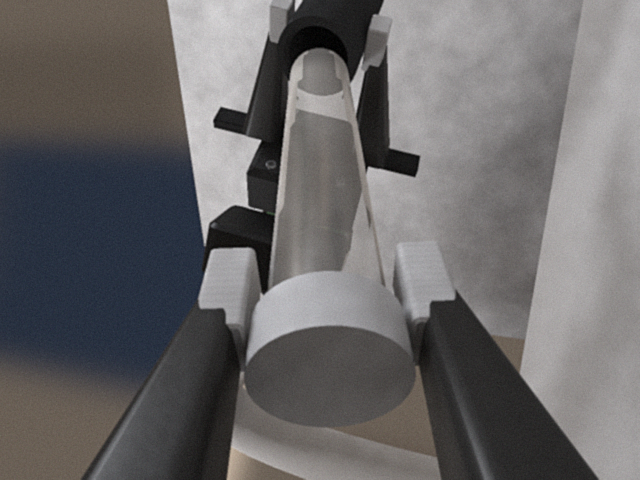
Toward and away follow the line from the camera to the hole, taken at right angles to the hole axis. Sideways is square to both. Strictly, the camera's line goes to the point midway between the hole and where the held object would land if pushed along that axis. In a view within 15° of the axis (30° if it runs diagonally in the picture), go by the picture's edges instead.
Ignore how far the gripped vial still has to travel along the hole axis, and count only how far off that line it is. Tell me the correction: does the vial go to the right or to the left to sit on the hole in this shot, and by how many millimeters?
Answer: To the left, 3.8 millimeters
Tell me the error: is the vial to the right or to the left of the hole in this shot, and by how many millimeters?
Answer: To the right, 3.8 millimeters
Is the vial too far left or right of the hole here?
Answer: right
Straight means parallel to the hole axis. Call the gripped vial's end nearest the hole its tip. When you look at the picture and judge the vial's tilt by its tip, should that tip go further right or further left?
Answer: The tip should go further right.
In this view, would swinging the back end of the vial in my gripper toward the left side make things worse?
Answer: No
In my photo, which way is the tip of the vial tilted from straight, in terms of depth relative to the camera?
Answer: Away from the camera
